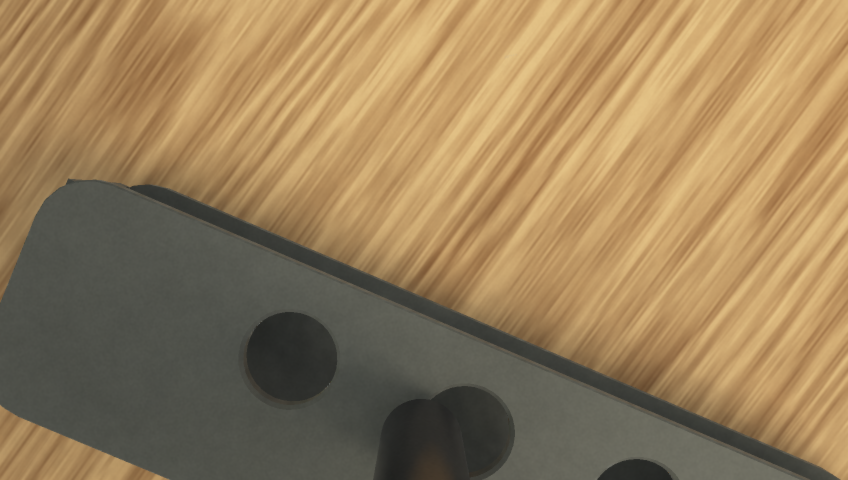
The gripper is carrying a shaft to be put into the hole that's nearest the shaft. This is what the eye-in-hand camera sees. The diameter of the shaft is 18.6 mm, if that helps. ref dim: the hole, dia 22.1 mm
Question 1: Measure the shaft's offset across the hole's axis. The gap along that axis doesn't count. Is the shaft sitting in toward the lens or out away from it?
in

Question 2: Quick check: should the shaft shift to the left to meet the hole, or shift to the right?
It should shift to the right.

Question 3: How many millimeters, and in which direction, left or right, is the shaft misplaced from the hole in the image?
10.1 mm, left
